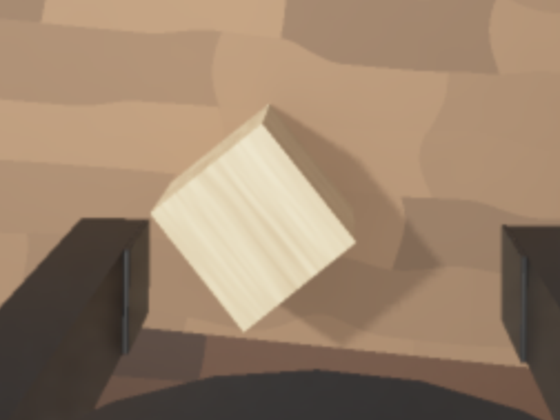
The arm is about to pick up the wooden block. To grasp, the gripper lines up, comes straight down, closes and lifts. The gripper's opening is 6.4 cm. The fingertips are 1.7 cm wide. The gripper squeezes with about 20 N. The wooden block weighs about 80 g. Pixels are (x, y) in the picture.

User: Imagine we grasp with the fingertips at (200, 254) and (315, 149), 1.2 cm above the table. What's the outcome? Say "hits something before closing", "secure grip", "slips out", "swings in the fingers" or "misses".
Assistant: secure grip
